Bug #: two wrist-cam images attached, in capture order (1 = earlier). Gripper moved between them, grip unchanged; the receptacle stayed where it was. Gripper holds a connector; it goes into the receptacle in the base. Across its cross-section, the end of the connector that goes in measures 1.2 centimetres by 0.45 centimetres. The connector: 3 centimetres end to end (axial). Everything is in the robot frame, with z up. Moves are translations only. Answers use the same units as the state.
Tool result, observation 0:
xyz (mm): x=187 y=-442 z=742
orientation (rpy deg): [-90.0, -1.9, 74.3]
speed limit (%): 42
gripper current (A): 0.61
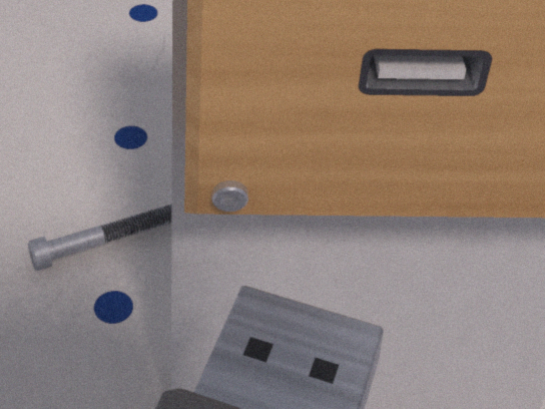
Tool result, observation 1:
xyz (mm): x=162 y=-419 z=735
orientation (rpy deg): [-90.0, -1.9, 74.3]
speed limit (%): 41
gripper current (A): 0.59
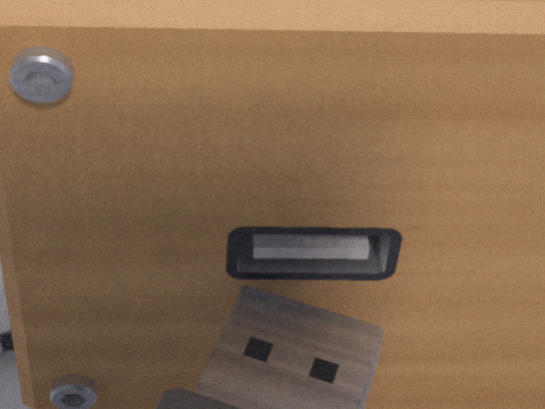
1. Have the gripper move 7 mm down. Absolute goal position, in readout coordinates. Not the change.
x=162 y=-419 z=728
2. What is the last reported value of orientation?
[-90.0, -1.9, 74.3]
